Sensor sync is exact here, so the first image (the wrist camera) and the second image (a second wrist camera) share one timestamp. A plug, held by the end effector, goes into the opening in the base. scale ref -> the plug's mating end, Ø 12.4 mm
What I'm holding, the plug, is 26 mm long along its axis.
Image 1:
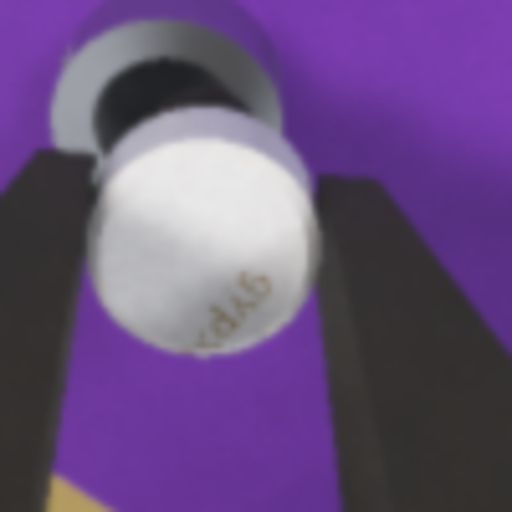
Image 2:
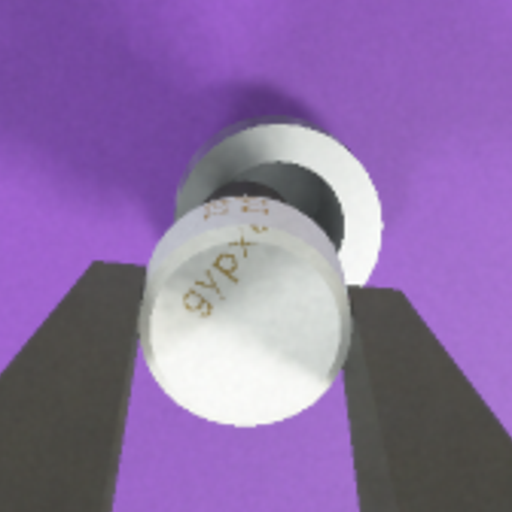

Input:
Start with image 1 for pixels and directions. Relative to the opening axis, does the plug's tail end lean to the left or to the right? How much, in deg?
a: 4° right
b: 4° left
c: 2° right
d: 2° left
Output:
c
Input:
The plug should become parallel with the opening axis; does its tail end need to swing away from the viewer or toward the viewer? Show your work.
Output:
If it were straight, the plug would be seen about 28° from end-on
It's seen about 19° from end-on
Its tail end leans 28 - 19 = 9° toward the viewer, so its leading end points away from the viewer
Final answer: Away
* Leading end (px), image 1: [203, 140]
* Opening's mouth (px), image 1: [166, 124]
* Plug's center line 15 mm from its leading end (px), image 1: [203, 202]
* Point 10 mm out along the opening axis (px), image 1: [158, 178]
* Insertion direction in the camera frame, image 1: [0.05, -0.31, 0.95]
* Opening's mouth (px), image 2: [278, 227]
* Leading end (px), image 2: [245, 229]
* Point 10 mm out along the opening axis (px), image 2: [285, 246]
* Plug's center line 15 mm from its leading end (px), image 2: [245, 283]
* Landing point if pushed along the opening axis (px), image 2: [243, 224]
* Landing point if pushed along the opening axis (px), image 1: [204, 127]
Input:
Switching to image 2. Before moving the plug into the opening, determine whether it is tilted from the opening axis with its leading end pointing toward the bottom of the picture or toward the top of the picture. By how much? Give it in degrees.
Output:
Up, 8°
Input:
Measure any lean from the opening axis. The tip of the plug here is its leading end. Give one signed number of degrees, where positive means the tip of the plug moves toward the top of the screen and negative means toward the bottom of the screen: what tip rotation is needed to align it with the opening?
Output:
-8
